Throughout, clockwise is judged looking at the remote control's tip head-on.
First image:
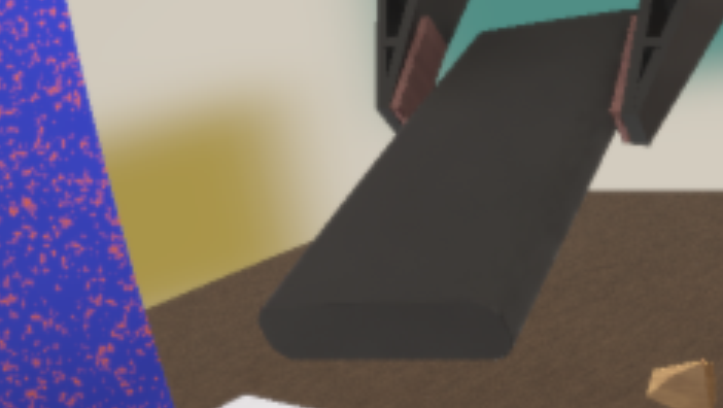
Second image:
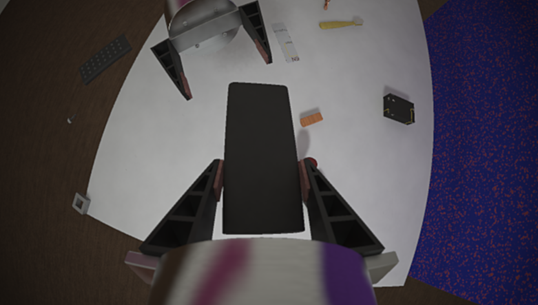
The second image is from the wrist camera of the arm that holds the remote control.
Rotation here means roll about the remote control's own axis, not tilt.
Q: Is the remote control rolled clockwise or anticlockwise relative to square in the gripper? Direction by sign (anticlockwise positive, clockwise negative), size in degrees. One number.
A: 8
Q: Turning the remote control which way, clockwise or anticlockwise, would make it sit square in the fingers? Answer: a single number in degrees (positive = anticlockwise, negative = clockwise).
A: -8
